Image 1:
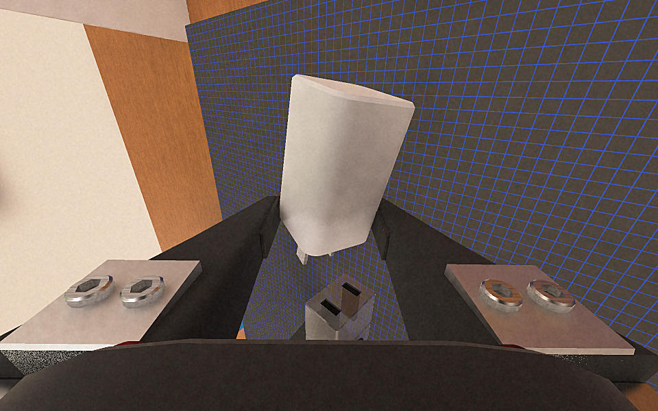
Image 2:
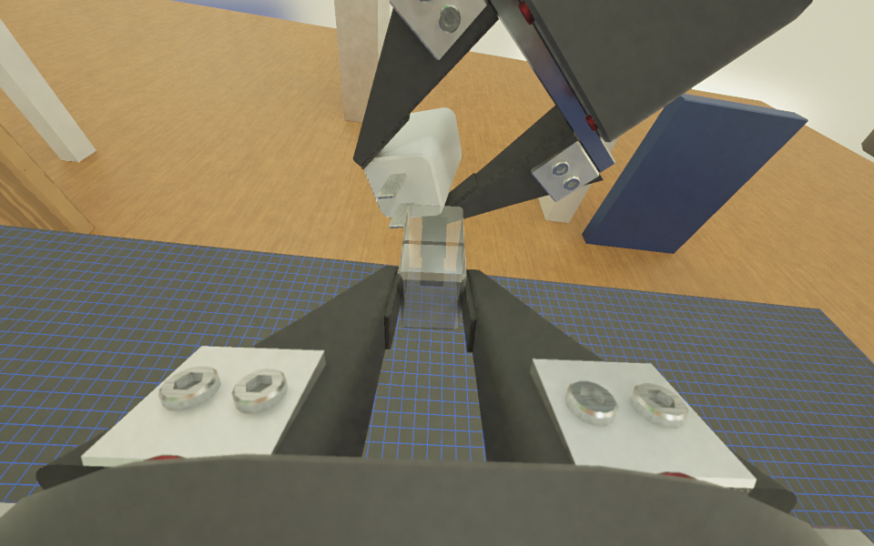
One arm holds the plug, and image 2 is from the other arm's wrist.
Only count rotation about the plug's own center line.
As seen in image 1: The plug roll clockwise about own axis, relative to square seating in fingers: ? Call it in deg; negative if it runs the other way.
-31
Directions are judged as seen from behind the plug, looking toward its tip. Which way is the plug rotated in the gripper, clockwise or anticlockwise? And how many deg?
31 degrees anticlockwise
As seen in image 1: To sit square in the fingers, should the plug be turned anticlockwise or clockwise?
clockwise
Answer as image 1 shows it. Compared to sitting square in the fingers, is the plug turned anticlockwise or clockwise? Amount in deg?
31 degrees anticlockwise
